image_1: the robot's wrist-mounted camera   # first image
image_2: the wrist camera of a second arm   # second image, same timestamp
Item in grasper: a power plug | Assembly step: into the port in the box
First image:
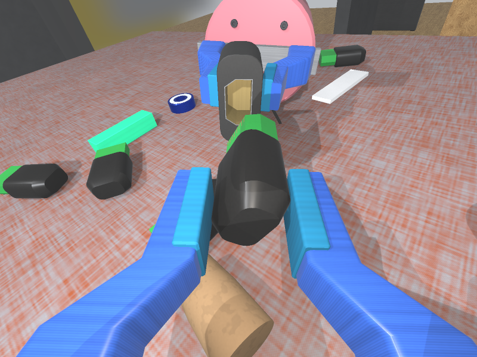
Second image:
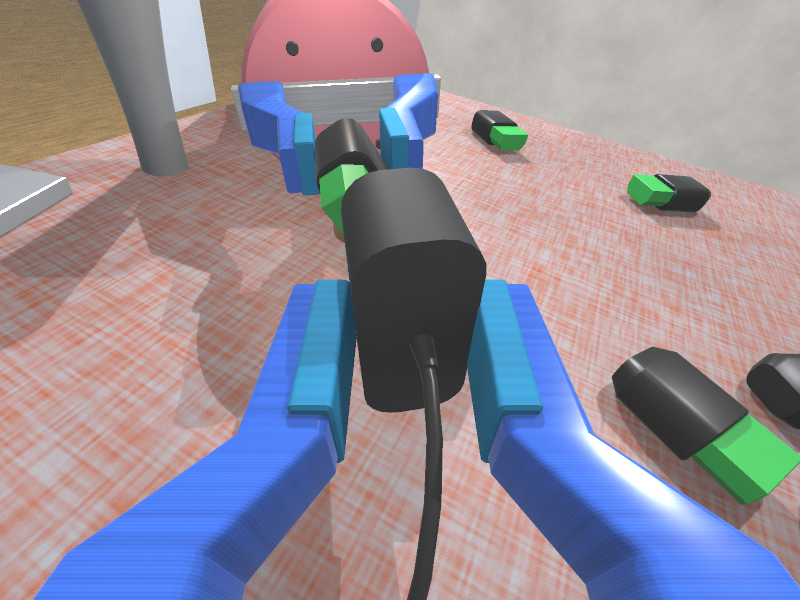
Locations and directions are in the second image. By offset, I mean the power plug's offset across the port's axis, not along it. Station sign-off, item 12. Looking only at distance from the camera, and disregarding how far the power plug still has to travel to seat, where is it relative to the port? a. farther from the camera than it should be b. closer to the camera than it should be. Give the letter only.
a
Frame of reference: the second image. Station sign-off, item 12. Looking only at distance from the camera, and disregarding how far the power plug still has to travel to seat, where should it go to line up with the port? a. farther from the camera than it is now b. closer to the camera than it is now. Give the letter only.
b
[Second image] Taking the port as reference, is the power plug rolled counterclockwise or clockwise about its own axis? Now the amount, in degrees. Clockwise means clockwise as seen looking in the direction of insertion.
Clockwise, 29.3°
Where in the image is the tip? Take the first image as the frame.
[248, 135]
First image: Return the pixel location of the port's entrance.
[238, 103]
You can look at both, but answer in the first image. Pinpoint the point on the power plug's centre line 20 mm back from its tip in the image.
[248, 165]
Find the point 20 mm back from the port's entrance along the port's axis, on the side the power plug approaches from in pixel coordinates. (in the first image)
[237, 125]
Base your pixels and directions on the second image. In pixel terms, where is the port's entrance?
[398, 263]
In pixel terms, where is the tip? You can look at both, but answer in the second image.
[366, 227]
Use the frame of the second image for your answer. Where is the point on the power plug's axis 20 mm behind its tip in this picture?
[359, 190]
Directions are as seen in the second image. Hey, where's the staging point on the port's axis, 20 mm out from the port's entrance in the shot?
[384, 214]
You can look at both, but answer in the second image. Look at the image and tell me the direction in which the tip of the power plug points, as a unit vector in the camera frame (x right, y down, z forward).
[0.18, 0.68, -0.71]
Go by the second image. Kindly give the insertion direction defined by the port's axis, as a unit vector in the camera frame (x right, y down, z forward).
[0.18, 0.69, -0.70]
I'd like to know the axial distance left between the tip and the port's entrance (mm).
21 mm
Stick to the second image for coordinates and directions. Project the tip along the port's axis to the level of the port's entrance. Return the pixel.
[378, 280]
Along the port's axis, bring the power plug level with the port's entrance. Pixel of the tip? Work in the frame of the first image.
[247, 111]
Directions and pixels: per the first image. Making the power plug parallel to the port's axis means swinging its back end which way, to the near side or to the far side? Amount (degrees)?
Near side, 0.4°
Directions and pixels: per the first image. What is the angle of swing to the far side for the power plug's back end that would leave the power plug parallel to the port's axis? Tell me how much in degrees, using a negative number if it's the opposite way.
-0.4
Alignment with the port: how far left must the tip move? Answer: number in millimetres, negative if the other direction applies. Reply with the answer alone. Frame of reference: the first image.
5
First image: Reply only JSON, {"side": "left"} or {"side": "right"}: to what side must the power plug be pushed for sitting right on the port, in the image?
{"side": "left"}
